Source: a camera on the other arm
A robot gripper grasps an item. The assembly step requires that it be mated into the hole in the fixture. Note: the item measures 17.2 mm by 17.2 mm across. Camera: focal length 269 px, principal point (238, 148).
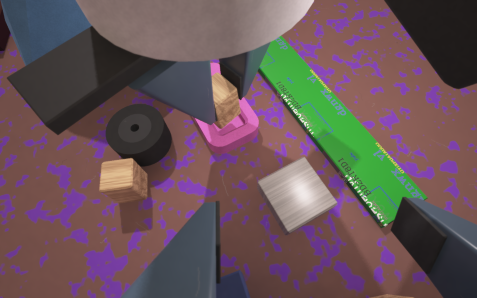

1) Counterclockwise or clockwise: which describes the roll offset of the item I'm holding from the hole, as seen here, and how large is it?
Counterclockwise, 13°.
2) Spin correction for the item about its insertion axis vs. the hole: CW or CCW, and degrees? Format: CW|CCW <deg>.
CW 13
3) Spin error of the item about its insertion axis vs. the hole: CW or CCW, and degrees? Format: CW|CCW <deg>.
CCW 13
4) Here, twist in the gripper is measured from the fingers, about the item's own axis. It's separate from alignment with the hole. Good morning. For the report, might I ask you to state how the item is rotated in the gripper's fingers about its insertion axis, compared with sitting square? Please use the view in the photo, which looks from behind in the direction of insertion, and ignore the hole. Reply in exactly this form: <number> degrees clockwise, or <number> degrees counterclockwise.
4 degrees clockwise
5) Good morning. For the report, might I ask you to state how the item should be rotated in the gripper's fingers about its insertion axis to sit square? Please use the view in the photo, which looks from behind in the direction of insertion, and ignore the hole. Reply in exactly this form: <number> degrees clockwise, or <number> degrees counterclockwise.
4 degrees counterclockwise
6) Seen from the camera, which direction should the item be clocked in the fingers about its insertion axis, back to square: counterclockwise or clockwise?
counterclockwise
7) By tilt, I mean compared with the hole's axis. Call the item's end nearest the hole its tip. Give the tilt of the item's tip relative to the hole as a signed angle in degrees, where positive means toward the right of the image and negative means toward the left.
+4°
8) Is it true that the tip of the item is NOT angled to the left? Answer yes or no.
yes
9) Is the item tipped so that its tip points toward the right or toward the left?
Its tip points toward the right.
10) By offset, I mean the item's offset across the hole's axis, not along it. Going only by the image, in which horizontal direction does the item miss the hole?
Leftward
